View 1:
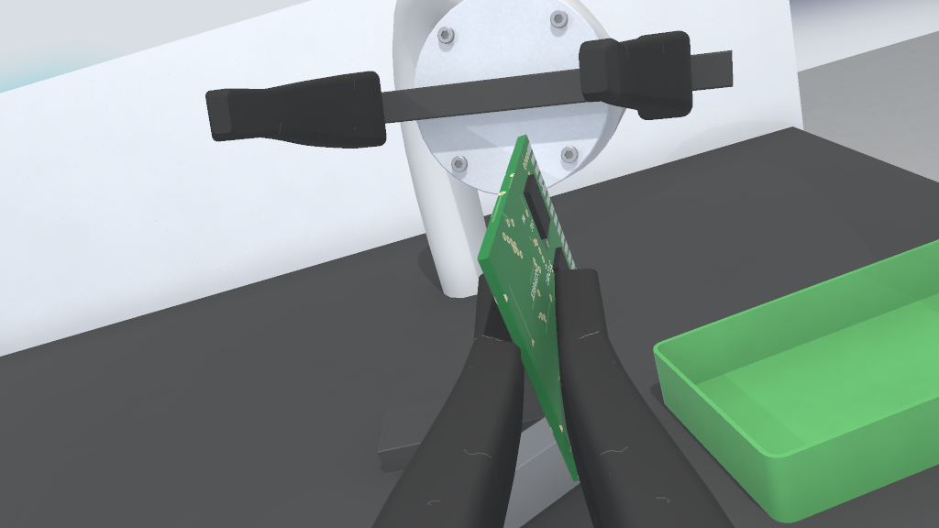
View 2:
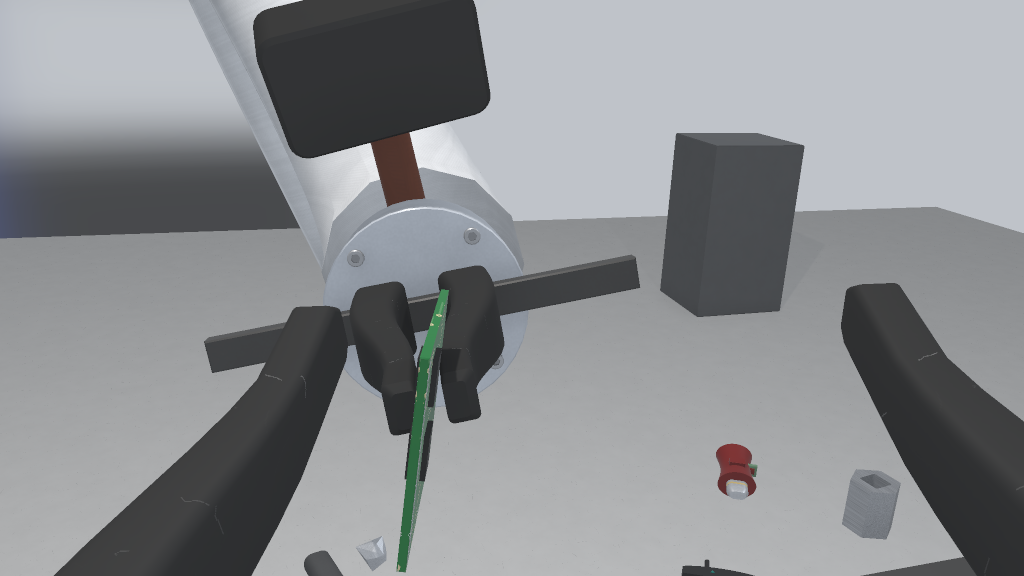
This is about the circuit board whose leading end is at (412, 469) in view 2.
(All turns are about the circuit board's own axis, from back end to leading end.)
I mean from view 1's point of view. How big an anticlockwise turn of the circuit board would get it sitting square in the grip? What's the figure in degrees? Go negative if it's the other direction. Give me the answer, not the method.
-17
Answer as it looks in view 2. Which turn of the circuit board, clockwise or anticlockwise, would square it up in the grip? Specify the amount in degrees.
Anticlockwise, 17°
